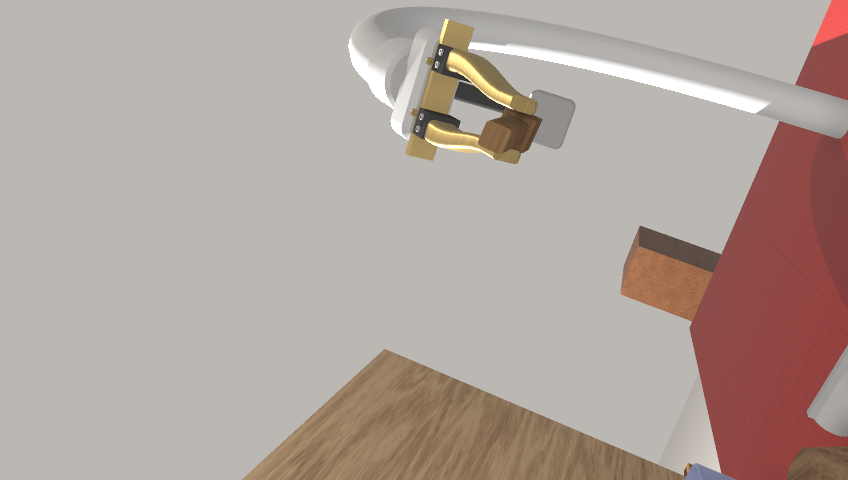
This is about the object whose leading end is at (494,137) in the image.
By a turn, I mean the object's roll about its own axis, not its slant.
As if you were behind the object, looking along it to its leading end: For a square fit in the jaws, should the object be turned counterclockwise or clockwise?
Clockwise
